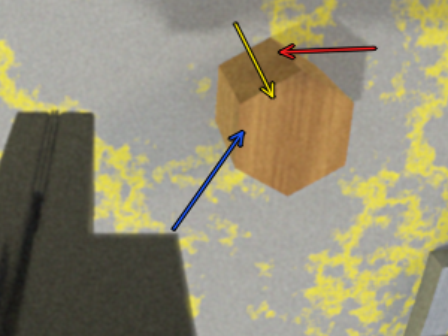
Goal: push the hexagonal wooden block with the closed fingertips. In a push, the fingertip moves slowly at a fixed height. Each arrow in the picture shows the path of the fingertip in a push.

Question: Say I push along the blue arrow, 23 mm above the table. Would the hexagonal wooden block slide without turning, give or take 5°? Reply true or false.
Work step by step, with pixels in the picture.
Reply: The push goes from (173, 228) to (242, 132).
In the picture, it goes mostly up.
The center of mass is at (279, 112). Projected to the push's height, it's at (282, 117).
The push's line passes left of the center of mass.
Pushing up, left of the center of mass, turns it clockwise.
Answer: false
